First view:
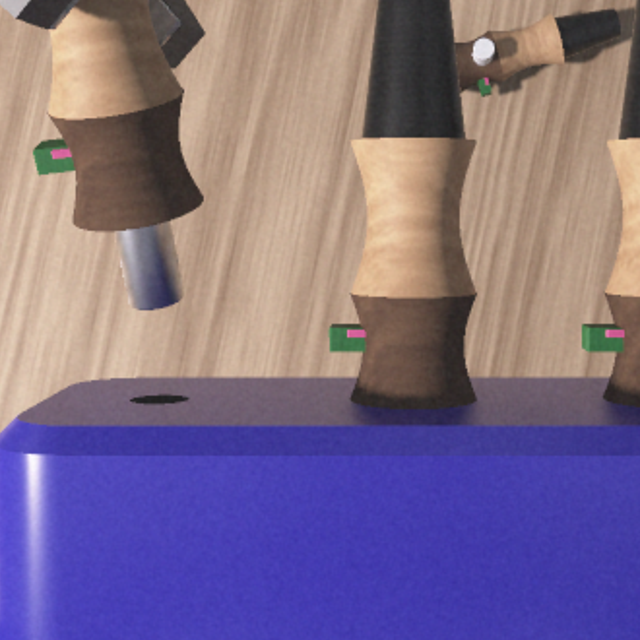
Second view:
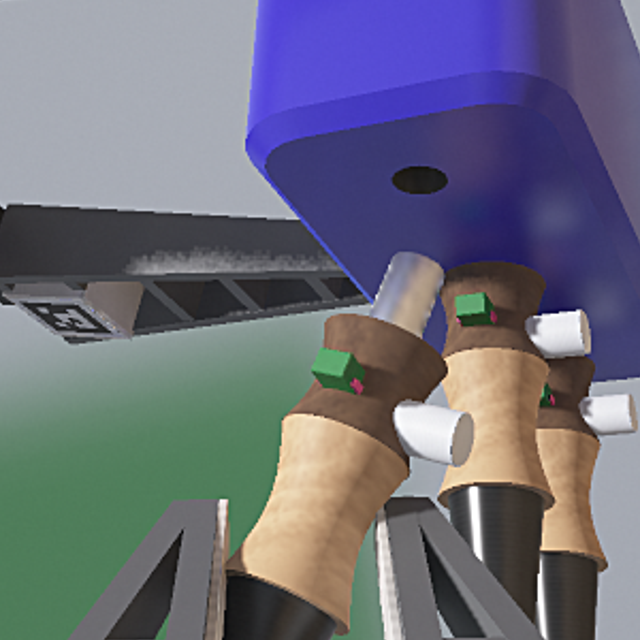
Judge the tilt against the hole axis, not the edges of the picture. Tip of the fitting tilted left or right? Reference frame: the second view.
Right
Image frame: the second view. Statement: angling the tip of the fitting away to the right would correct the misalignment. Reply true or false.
false
